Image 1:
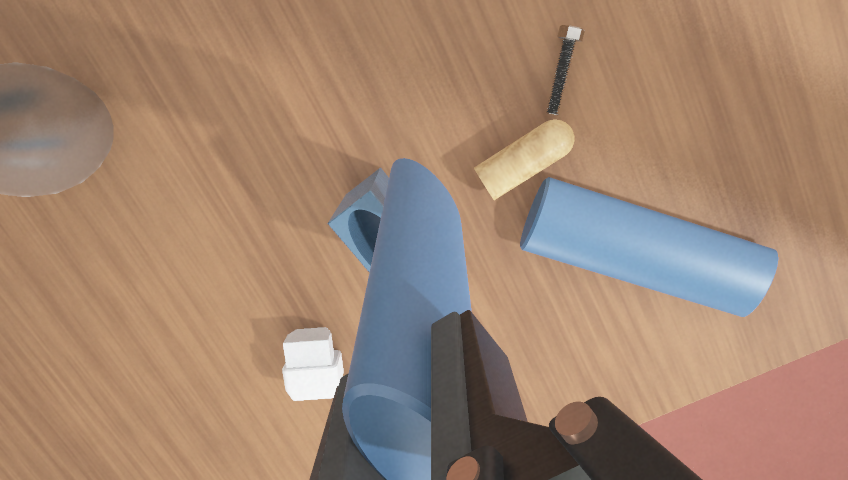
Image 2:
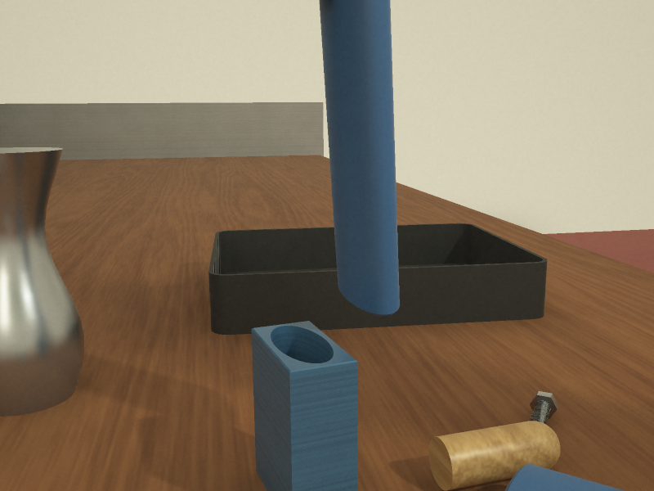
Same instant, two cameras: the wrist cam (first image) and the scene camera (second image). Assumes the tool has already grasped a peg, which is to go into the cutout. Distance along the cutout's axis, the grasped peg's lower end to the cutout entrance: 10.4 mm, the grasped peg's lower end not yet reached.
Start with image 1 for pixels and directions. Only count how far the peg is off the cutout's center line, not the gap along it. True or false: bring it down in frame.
True

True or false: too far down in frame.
False

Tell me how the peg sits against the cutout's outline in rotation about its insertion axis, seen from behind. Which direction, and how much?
Clockwise, 2 degrees

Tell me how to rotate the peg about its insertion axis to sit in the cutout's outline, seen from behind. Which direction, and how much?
Counterclockwise, 2 degrees

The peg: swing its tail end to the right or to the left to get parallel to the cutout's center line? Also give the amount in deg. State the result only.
Right, 1 degree

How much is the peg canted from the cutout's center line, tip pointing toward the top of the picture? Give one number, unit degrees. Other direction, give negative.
9
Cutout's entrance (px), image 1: [382, 248]
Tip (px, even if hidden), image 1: [426, 199]
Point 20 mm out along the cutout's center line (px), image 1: [378, 265]
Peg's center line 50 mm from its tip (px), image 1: [425, 268]
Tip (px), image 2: [367, 296]
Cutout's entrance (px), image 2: [300, 343]
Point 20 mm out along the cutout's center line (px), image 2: [299, 280]
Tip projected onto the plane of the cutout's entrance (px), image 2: [367, 326]
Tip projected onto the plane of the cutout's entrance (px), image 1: [426, 193]

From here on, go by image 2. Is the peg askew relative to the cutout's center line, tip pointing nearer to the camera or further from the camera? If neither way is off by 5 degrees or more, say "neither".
Further

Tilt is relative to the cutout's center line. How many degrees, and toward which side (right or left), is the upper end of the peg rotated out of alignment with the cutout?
3° to the left

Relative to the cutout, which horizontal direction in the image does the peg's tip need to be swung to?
Left
